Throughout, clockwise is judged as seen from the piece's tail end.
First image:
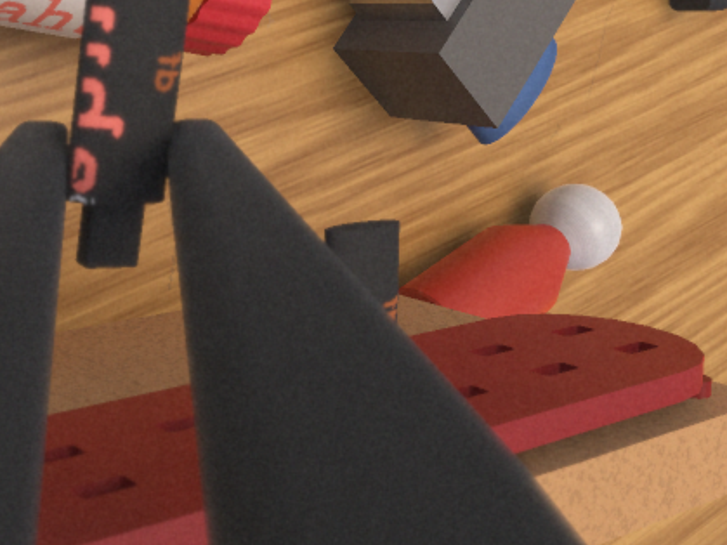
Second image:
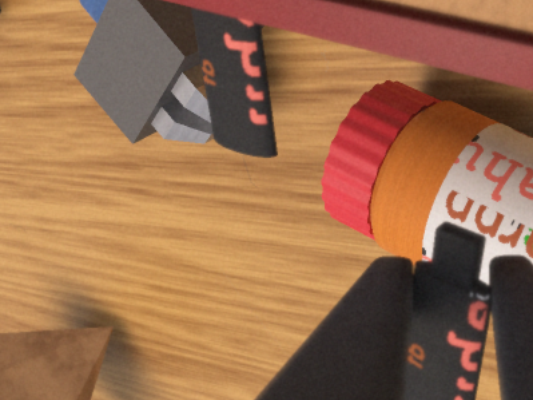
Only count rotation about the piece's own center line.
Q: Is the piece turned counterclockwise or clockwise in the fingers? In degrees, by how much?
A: 30 degrees counterclockwise
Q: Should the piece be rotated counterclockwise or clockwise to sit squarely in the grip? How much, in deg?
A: 30 degrees clockwise
